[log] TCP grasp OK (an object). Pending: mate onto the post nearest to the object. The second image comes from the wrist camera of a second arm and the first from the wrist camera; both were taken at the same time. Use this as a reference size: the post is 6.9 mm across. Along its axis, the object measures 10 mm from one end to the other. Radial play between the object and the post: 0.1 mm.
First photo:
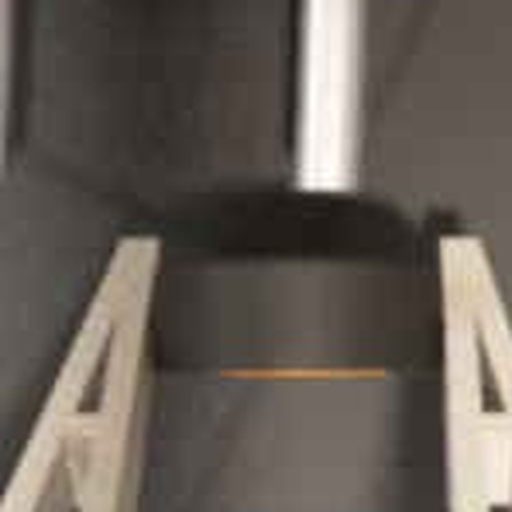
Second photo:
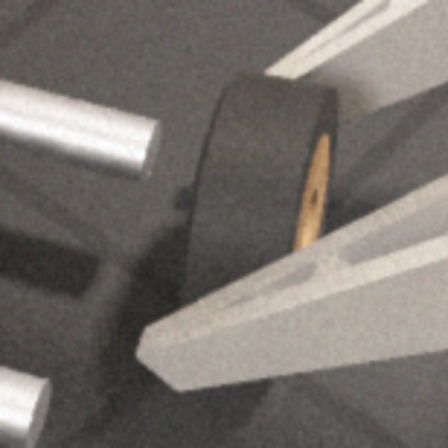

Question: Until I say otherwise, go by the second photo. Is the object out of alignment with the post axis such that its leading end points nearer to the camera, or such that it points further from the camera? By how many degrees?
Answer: further, 1 degree
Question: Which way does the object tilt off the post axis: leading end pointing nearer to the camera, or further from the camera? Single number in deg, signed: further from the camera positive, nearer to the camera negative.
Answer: 1
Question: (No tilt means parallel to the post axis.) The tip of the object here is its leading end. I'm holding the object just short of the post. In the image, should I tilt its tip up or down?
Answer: Up
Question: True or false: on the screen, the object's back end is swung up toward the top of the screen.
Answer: True
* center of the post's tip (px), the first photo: [327, 190]
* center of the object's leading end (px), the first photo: [298, 268]
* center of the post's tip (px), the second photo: [151, 152]
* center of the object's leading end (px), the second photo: [212, 203]
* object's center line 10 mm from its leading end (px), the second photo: [306, 221]
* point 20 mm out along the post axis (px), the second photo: [336, 201]
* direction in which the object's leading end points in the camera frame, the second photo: [-0.96, -0.17, 0.22]
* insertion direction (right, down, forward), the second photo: [-0.95, -0.24, 0.21]
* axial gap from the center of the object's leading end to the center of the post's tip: 7.6 mm
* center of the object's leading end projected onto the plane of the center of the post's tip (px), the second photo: [142, 185]
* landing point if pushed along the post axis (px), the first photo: [301, 191]
